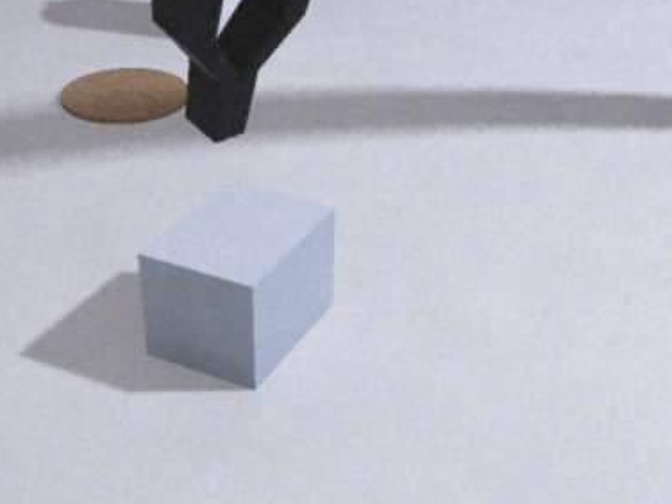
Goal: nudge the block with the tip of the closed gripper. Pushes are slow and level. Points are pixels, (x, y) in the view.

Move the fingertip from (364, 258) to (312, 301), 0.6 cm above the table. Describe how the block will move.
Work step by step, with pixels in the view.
In the view, it goes mostly left.
The center of mass is at (241, 280). Projected to the push's height, it's at (242, 318).
The push's line passes below the center of mass.
Pushing left, below the center of mass, turns it clockwise.
Answer: It slides, and turns clockwise by about 30° (seen from above).
